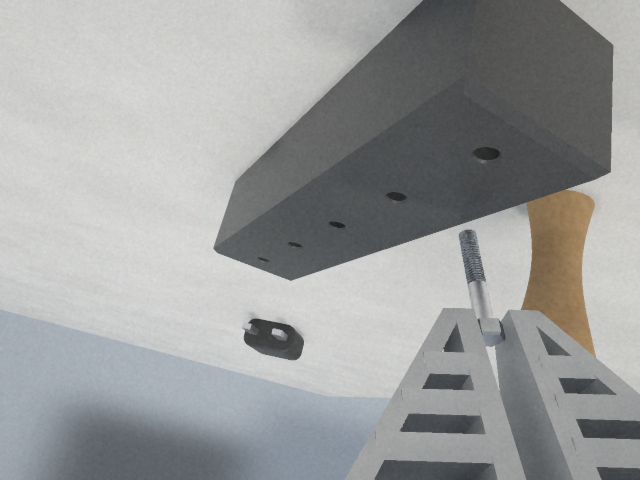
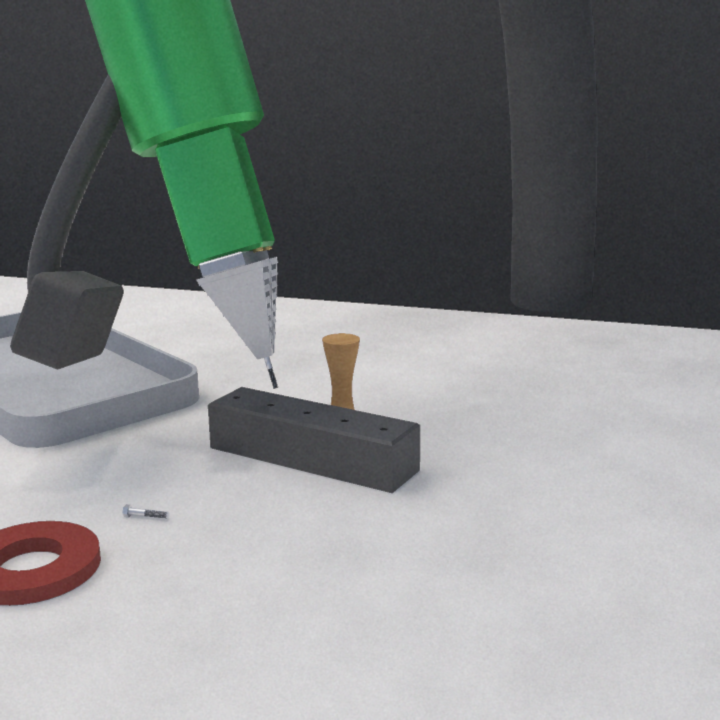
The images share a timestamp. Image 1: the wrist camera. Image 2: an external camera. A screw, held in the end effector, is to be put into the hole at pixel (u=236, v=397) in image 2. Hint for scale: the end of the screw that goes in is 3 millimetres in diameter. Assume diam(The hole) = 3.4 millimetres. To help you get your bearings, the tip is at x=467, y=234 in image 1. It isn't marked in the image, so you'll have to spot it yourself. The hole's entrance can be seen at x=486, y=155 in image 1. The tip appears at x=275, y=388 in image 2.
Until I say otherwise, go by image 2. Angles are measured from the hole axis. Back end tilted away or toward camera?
away
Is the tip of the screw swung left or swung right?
It's swung right.
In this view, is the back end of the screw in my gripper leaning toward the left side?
Yes
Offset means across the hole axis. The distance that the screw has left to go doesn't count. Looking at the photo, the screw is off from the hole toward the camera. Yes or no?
No
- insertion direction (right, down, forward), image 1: [0.23, -0.91, 0.35]
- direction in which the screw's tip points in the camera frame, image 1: [0.03, -0.80, 0.60]
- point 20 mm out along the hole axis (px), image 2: x=234, y=358
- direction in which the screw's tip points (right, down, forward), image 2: [0.28, 0.95, 0.12]
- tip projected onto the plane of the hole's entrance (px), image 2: x=276, y=394
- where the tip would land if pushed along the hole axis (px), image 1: x=469, y=216
